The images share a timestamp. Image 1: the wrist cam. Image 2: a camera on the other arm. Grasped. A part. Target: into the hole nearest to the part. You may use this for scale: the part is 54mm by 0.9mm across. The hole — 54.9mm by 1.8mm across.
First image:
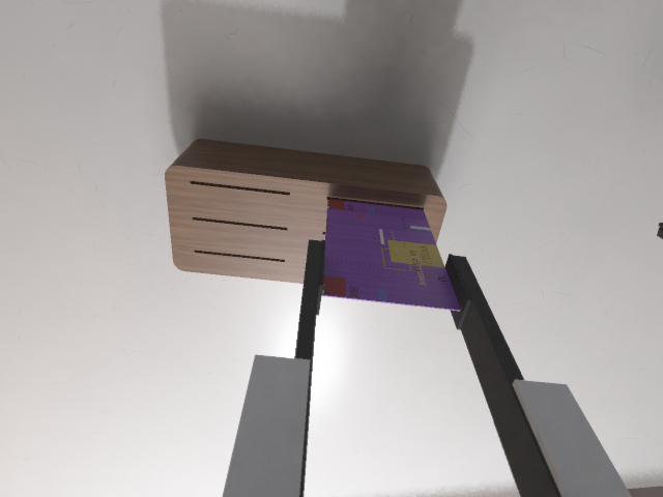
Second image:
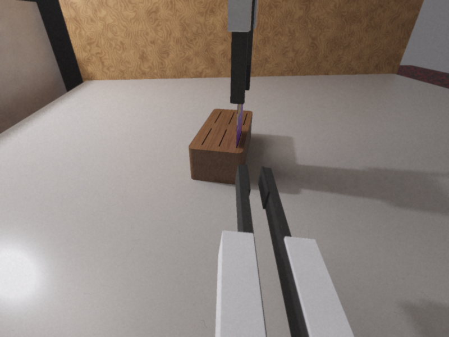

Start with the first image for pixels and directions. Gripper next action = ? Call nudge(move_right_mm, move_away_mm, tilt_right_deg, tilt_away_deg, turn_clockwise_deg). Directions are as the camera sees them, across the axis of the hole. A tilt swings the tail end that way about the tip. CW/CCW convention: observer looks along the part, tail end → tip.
nudge(0.0, -0.3, 0, 0, 0)
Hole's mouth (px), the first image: (375, 203)
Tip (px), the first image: (375, 205)
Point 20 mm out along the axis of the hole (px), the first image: (378, 220)
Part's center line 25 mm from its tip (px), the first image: (379, 226)
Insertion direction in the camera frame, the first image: [0.02, -0.53, 0.85]
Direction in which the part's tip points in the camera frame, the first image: [0.02, -0.52, 0.85]
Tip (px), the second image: (239, 137)
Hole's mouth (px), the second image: (239, 138)
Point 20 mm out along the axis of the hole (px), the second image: (239, 124)
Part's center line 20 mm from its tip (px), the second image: (239, 123)
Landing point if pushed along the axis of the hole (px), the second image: (239, 138)
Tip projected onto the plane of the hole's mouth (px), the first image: (375, 204)
